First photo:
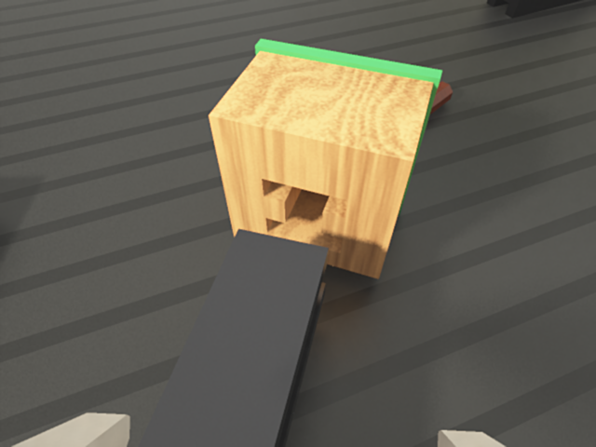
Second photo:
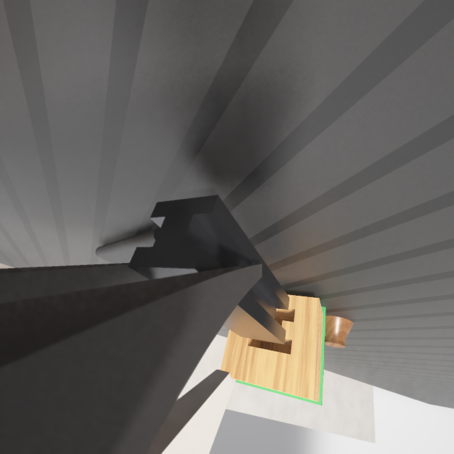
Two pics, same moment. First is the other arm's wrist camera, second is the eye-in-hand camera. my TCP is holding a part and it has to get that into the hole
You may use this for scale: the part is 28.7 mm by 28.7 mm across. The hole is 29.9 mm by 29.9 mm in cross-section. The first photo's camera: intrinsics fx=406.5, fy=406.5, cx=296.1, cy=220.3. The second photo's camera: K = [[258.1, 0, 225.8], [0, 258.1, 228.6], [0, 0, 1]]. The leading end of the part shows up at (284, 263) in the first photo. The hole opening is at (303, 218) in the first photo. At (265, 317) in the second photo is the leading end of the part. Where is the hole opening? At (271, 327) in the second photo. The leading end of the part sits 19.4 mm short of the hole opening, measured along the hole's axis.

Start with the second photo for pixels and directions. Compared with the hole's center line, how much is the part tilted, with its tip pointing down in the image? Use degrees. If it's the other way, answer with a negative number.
+1
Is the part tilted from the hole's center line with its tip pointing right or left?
right
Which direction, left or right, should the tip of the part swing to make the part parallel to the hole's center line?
left
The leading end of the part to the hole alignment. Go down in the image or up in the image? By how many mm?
down, 2 mm
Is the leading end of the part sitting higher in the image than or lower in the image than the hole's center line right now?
higher
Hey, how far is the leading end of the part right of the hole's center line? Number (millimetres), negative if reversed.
0
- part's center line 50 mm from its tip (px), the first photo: (229, 421)
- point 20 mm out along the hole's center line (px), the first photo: (283, 262)
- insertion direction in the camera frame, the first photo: [0.34, -0.73, 0.59]
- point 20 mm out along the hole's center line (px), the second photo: (264, 319)
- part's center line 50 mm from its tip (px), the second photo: (235, 289)
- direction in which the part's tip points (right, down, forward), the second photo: [0.42, 0.54, 0.73]
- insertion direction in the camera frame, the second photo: [0.35, 0.54, 0.76]
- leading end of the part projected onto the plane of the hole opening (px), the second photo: (271, 324)
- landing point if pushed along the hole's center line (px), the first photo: (303, 220)
